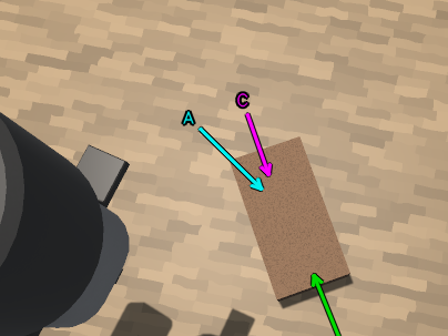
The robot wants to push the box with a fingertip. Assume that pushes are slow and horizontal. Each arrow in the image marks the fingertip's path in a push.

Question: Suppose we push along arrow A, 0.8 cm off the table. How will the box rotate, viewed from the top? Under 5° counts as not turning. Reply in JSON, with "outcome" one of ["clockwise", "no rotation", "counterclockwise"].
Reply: {"outcome": "no rotation"}
